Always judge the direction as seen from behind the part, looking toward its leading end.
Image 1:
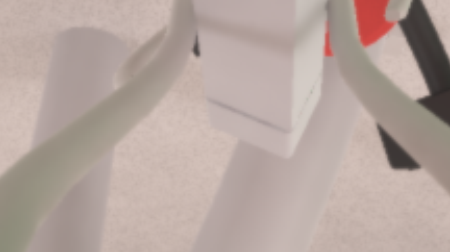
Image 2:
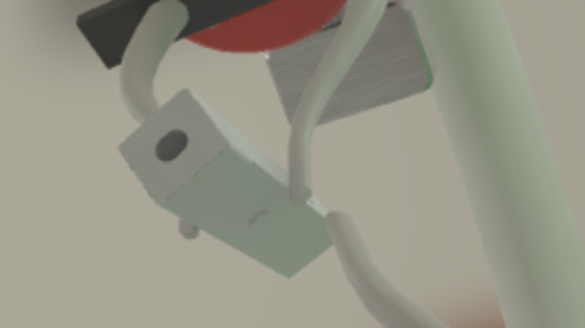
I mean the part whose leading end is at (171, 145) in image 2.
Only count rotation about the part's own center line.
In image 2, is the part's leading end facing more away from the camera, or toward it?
toward

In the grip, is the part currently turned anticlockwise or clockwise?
clockwise
